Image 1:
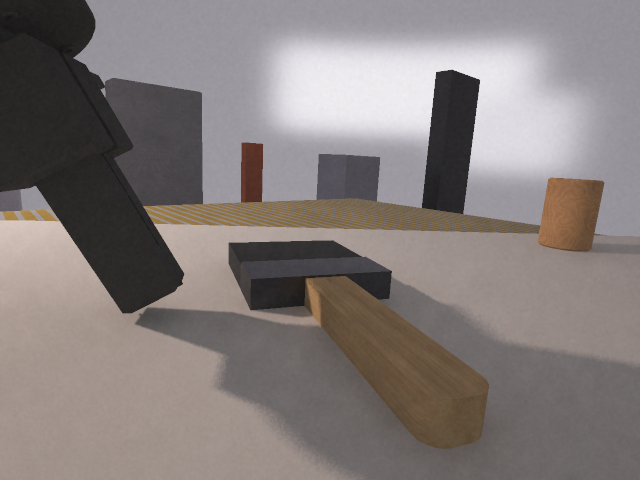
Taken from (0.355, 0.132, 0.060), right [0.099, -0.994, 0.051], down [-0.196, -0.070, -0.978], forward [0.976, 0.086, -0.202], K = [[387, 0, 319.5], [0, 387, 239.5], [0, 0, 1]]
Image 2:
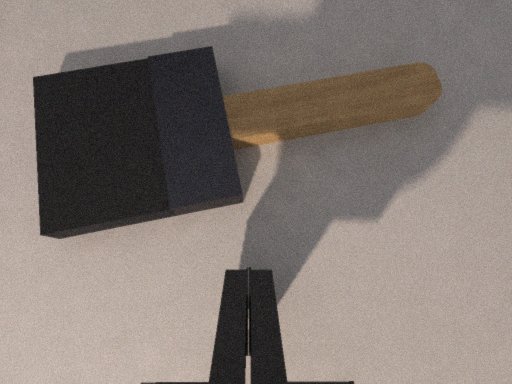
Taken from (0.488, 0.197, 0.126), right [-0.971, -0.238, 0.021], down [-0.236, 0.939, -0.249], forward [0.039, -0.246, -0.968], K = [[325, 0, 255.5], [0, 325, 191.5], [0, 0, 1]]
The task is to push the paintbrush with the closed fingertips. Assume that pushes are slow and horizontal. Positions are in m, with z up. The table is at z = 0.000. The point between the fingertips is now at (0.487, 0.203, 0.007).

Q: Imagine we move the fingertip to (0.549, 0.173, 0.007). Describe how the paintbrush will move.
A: It slides, and turns clockwise by about 20° (seen from above).
